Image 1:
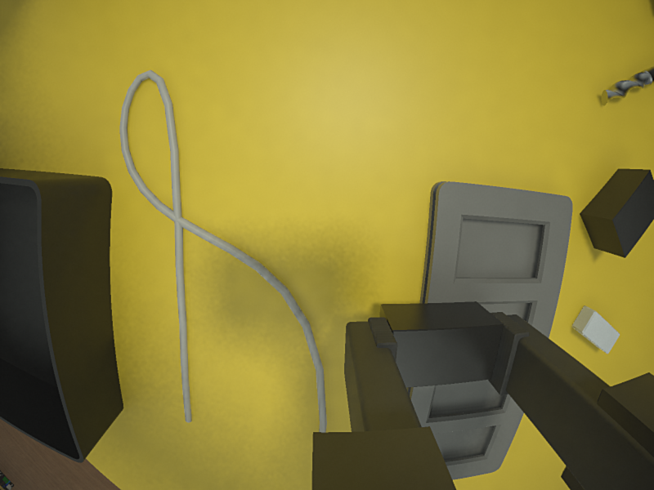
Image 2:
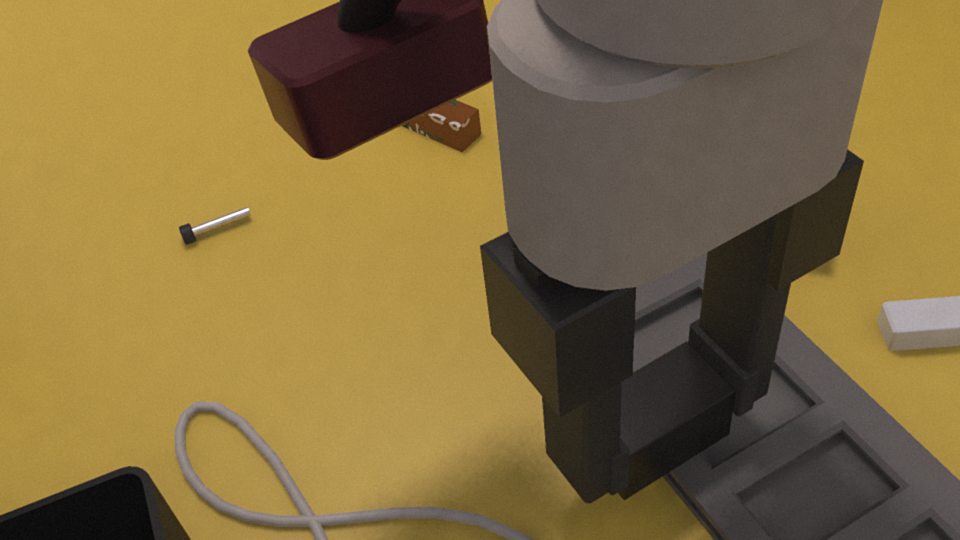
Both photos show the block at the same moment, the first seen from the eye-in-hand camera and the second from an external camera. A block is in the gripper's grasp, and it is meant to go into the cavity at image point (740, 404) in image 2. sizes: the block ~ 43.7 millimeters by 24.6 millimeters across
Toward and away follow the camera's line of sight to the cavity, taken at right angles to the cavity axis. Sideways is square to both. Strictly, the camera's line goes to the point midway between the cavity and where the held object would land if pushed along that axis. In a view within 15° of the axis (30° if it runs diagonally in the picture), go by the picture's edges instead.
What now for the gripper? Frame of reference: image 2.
Shift the block 26.8 mm to the right and 21.5 mm away from the viewer. Then guide it straight in.
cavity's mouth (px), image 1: x=491, y=331
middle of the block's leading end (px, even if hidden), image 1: x=427, y=328
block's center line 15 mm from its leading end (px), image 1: x=438, y=344
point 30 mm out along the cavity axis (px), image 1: x=523, y=361
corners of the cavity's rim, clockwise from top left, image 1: x=453, y=306, x=534, y=303, x=522, y=351, x=444, y=357
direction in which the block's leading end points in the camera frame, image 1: [-0.01, -0.19, 0.98]
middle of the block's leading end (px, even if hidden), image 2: x=654, y=441
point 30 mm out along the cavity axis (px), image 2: x=750, y=351
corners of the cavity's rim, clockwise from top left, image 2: x=664, y=407, x=766, y=350, x=817, y=400, x=712, y=463
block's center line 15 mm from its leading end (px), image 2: x=655, y=416
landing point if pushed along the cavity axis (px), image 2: x=654, y=444
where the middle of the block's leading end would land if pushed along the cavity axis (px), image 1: x=426, y=327

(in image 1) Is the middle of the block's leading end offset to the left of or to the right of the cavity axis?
left
